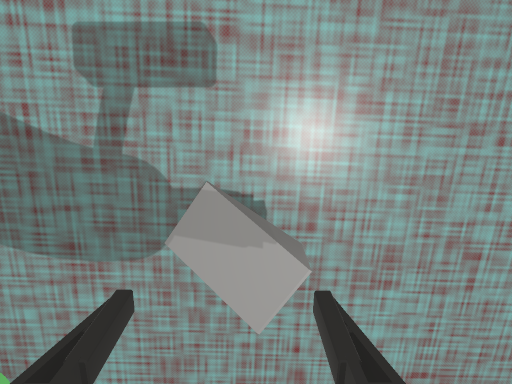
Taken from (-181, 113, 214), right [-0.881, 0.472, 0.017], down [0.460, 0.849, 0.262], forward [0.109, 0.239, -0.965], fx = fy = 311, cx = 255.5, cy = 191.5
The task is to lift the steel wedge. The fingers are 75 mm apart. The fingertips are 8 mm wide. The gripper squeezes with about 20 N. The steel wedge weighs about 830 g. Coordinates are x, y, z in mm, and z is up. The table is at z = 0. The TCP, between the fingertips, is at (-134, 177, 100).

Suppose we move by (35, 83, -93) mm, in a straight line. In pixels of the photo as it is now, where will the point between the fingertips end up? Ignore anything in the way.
(247, 329)

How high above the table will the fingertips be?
7 mm

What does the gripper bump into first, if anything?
Nothing

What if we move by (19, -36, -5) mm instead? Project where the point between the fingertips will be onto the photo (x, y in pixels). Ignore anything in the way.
(141, 246)

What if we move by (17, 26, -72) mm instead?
(229, 277)

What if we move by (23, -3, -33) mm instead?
(187, 277)
